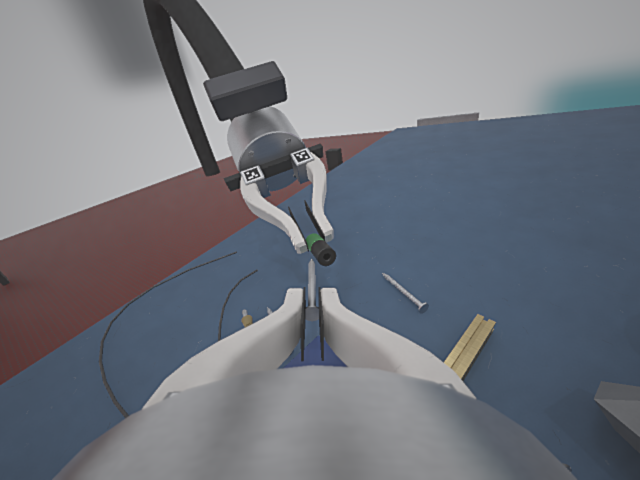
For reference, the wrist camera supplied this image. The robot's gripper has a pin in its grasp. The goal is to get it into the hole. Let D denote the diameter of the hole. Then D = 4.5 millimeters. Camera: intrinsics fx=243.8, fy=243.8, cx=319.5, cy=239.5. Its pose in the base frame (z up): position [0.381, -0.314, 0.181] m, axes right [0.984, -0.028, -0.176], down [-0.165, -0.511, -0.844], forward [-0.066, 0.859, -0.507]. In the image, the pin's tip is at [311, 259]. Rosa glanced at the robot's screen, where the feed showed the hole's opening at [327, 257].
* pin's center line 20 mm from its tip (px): [311, 277]
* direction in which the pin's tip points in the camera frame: [-0.04, -0.45, 0.89]
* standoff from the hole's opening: 1.6 mm
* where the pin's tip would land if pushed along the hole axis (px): [311, 258]
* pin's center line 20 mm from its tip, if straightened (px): [320, 272]

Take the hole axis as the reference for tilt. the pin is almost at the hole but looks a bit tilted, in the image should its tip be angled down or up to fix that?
its tip should be angled down.

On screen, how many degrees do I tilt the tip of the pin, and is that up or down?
9°, down

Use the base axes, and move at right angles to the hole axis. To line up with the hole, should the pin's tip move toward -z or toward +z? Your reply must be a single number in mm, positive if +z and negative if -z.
-3.0

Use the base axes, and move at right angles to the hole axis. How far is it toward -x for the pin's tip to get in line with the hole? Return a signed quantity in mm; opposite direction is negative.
-10.2

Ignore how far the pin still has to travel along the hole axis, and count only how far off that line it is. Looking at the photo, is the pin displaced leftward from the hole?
Yes

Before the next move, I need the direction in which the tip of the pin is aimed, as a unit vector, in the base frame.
[-0.02, 1.00, -0.06]

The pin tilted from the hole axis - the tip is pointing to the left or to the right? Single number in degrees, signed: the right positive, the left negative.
14

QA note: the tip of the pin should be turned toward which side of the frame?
Left

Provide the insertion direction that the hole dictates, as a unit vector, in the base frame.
[-0.29, 0.94, -0.16]

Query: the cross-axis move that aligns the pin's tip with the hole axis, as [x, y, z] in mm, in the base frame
[10.2, 2.6, -3.0]
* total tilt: 17°
